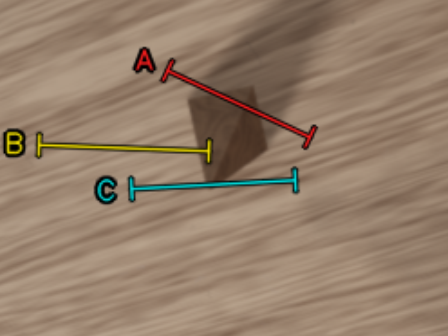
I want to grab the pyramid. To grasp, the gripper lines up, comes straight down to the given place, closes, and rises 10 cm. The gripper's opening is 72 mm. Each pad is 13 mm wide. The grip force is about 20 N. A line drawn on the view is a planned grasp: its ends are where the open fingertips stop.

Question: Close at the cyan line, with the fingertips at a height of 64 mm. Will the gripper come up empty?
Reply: No.
